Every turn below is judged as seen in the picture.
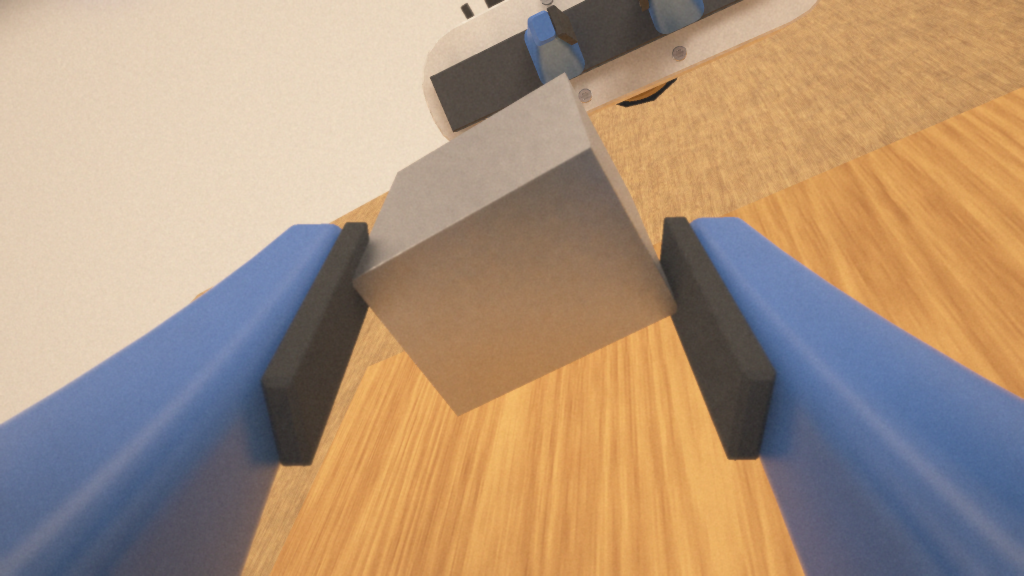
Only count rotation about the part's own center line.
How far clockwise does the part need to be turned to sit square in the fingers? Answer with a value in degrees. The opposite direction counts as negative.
30
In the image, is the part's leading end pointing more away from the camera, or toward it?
away
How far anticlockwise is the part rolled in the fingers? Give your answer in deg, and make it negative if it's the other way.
30
